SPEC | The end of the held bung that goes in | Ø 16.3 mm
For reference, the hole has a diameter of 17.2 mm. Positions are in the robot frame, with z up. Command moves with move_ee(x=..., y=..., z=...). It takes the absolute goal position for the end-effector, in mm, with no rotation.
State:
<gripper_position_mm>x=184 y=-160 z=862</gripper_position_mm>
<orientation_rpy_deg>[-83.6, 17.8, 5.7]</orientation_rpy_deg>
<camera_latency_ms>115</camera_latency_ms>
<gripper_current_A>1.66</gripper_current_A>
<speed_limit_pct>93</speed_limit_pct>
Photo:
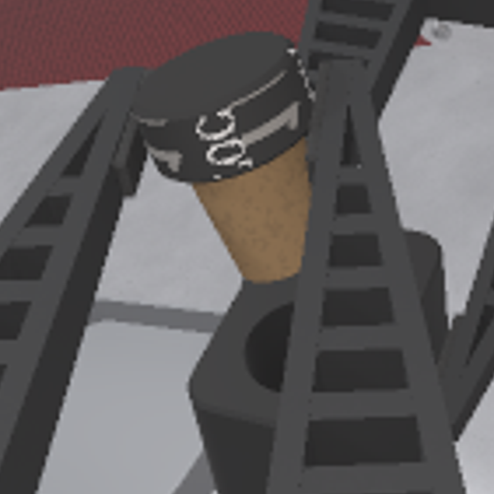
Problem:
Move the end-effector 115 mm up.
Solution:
move_ee(x=184, y=-160, z=977)
